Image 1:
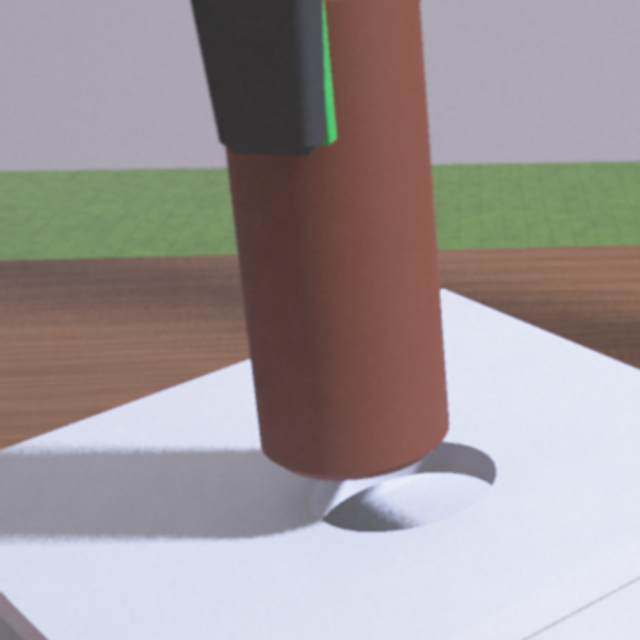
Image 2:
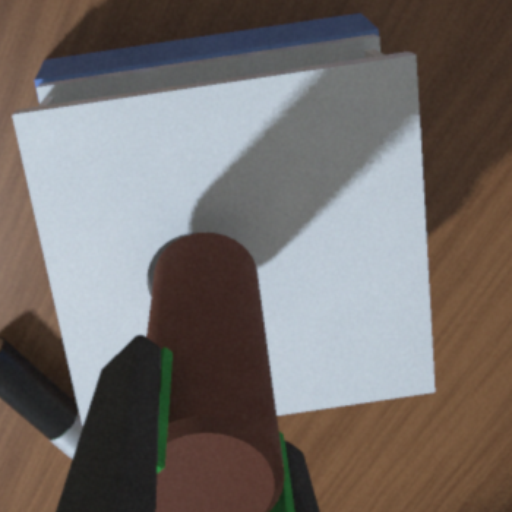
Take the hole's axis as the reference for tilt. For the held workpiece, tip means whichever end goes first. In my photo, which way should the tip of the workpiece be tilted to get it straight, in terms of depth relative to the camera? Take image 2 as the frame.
Away from the camera

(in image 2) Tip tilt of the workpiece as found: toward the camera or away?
As found, the tip is tilted 4° toward the camera.

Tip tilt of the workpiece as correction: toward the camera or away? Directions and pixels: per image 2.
As correction, the tip should be tilted 4° away from the camera.

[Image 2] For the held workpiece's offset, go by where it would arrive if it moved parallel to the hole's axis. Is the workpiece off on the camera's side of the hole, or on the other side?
the camera's side

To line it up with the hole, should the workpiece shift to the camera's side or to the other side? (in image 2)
the other side

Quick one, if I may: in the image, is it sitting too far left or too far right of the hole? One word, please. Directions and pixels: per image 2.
right

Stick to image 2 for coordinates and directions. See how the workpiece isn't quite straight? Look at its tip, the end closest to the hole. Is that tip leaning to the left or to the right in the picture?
Right

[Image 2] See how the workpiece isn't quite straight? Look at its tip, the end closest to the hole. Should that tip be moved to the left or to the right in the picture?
Left

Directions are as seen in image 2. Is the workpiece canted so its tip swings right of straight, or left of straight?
Right
